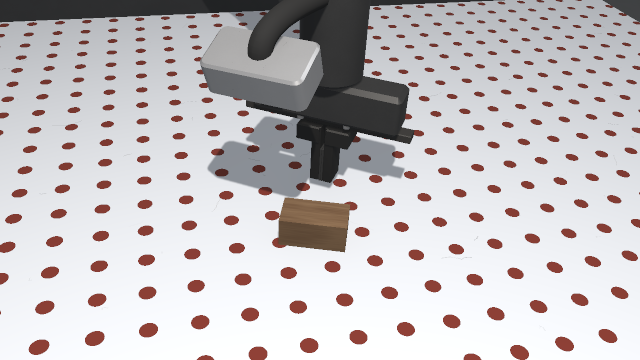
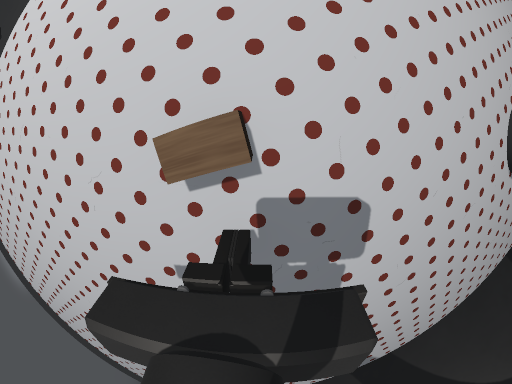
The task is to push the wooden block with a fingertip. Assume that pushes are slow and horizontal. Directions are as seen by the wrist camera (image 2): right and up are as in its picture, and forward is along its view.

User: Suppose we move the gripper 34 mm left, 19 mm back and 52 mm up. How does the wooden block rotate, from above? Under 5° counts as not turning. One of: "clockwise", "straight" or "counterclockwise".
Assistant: clockwise

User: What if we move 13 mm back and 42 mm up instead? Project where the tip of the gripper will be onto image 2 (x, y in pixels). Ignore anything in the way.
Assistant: [234, 172]

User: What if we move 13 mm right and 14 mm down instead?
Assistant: [258, 263]

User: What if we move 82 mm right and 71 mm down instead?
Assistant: [347, 323]
